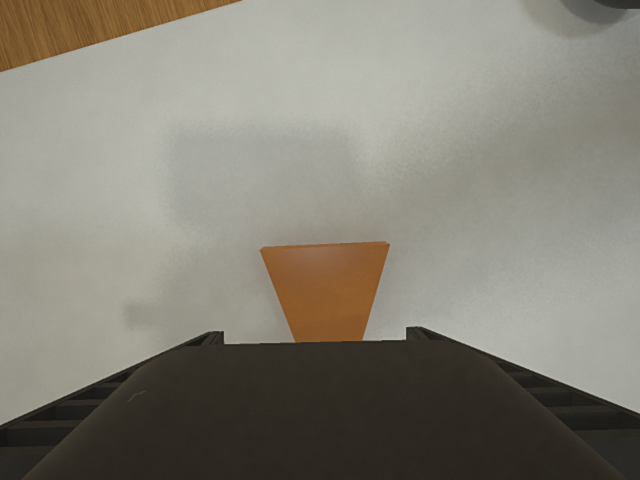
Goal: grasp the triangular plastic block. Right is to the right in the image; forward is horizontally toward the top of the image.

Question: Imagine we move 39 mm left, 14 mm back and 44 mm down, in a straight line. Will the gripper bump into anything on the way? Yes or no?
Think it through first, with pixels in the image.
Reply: Path of the gripper's tip: [315, 336] to [236, 332]
Height above the table: 48 mm to 4 mm
After 48 mm, a finger hits the triangular plastic block at [324, 326].
Answer: Yes
